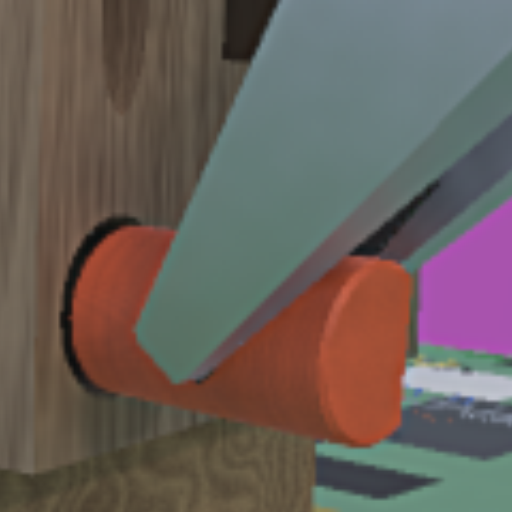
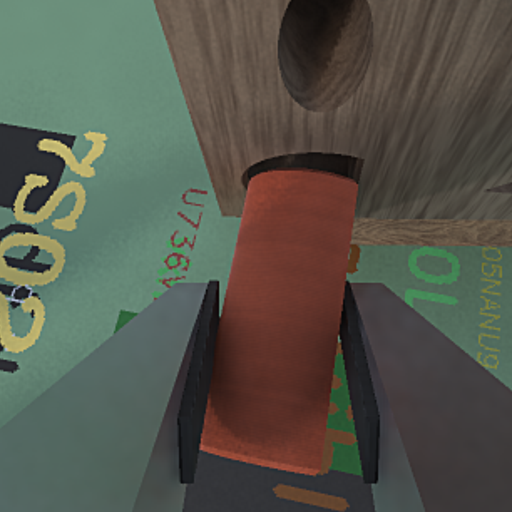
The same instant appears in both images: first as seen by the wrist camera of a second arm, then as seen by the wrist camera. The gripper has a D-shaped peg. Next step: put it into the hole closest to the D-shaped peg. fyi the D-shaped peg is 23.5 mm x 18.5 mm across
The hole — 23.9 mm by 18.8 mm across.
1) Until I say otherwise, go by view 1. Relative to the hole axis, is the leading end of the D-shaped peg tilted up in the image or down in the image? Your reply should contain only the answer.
up

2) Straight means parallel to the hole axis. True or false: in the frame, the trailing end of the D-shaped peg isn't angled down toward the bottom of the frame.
False

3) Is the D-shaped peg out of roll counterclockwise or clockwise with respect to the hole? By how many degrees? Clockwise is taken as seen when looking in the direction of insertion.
1 degree clockwise

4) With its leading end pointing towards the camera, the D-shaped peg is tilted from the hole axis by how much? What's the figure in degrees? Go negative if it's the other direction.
-9

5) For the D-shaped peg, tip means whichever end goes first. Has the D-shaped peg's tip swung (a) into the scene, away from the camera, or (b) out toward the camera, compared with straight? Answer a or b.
a
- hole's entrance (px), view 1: (115, 307)
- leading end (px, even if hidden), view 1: (127, 309)
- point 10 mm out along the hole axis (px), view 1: (176, 314)
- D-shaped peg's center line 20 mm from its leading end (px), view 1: (238, 329)
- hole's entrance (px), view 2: (314, 181)
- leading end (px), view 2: (315, 192)
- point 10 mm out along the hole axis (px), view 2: (314, 237)
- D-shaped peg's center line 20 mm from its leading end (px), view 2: (296, 307)
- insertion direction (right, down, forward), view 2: [0.02, -0.89, 0.46]
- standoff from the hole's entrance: 1.9 mm
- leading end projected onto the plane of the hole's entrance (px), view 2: (315, 182)
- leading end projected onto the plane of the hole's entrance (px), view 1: (116, 307)

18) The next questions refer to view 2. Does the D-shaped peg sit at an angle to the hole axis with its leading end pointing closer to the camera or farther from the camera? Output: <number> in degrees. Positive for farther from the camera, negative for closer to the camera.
-1
